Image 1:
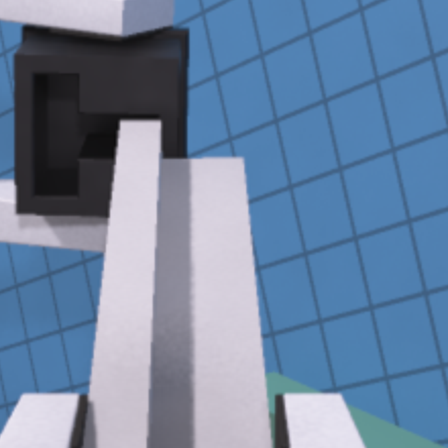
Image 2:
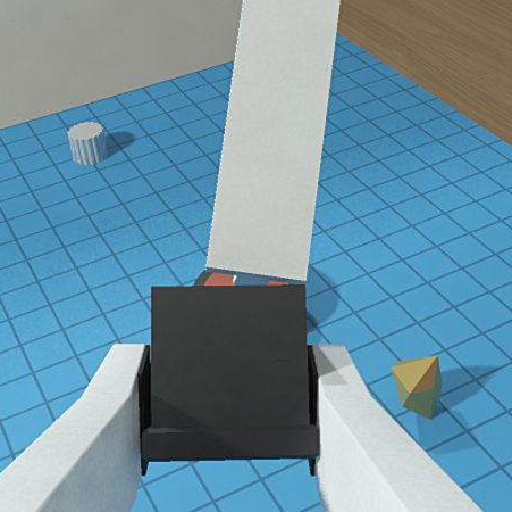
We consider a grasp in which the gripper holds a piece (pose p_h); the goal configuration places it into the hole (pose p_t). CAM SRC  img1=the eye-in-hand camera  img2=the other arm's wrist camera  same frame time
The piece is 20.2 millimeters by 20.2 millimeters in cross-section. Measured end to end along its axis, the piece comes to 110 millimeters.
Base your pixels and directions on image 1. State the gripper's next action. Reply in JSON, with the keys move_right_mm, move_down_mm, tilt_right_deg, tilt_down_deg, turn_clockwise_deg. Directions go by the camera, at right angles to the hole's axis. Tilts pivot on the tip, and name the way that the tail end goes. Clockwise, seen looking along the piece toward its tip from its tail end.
{"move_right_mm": -14.7, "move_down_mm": -6.1, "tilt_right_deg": -1, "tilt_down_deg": -9, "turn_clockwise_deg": 2}
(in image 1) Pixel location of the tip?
x=182, y=178
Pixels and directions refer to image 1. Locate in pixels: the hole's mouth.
x=95, y=137
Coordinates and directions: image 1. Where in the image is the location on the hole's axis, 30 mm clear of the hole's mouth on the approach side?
x=82, y=175
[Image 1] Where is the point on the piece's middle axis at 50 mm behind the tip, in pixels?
x=182, y=307
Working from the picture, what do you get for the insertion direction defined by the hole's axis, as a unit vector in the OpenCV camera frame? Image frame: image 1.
[0.00, -0.27, 0.96]
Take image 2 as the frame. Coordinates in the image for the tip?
x=252, y=280
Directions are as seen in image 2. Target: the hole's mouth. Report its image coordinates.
x=226, y=293
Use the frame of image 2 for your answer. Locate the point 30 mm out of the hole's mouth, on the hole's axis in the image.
x=224, y=142
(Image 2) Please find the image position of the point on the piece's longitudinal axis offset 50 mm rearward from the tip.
x=281, y=56
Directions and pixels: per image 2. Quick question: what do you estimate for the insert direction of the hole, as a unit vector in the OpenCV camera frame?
[0.02, 0.99, -0.13]
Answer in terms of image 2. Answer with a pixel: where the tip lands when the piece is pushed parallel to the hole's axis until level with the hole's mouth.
x=252, y=301
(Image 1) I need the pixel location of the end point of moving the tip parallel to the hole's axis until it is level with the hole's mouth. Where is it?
x=183, y=172
